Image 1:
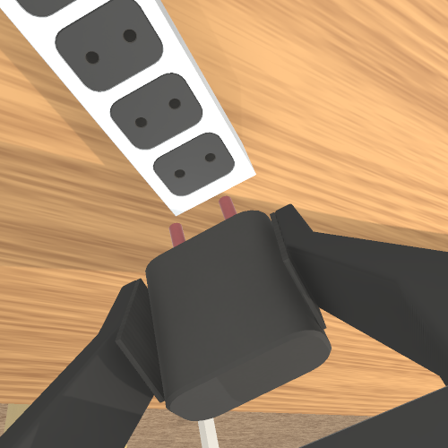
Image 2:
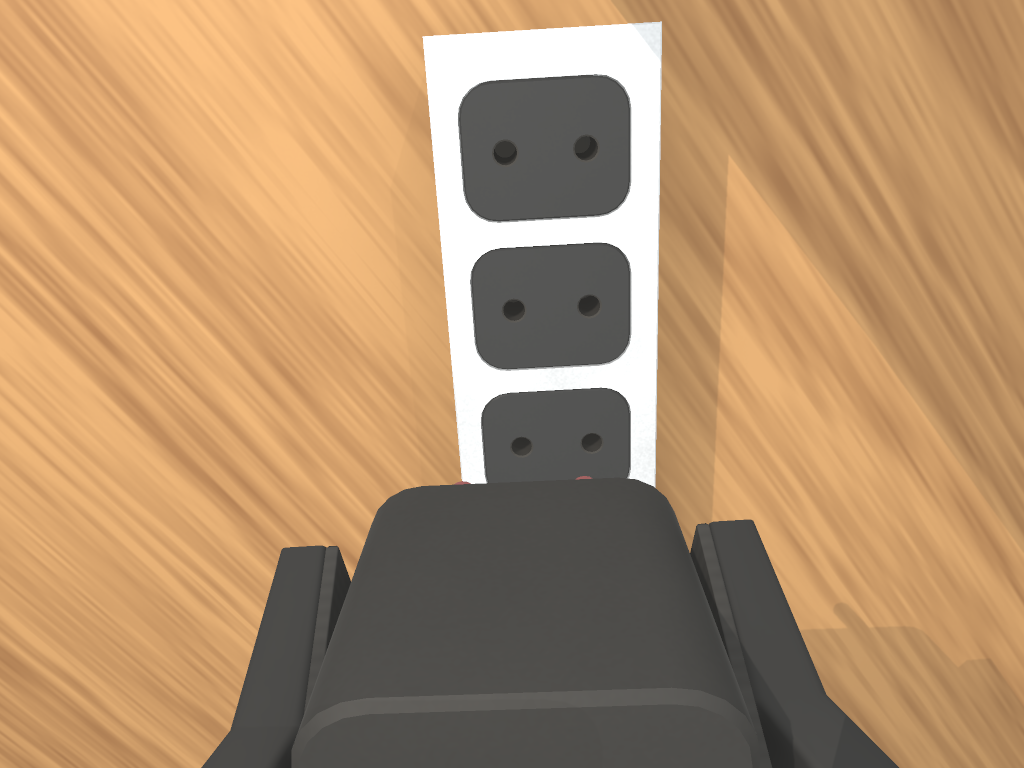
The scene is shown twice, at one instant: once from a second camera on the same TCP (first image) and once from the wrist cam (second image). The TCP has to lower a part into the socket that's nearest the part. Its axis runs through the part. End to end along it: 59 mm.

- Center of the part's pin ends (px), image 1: (199, 213)
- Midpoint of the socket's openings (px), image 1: (157, 113)
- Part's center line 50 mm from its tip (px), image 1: (241, 348)
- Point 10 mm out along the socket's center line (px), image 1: (159, 124)
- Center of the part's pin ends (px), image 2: (523, 489)
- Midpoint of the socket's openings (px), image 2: (551, 308)
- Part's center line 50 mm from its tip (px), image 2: (524, 725)
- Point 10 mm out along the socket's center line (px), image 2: (554, 320)
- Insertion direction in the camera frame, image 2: [-0.01, -0.37, 0.93]
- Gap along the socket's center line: 83.2 mm
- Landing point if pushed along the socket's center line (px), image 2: (514, 328)
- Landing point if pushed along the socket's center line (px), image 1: (170, 96)

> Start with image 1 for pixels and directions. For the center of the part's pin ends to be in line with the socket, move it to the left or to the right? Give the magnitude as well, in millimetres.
Left, 7.5 mm

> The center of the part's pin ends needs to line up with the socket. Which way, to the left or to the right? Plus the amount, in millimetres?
Left, 7.5 mm

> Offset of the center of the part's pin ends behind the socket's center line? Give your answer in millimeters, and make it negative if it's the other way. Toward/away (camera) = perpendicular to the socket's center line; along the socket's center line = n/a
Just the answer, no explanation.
-7.6

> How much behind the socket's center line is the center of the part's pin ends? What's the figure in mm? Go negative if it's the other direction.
-7.6

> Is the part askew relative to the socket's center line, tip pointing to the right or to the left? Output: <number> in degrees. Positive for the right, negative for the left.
-2.0

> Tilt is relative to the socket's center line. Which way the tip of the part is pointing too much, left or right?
It points too much to the left.

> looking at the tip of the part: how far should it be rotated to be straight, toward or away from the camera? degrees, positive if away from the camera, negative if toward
+1.5°

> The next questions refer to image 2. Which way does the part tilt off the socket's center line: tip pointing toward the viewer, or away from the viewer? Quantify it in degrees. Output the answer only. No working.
Away, 2.2 degrees
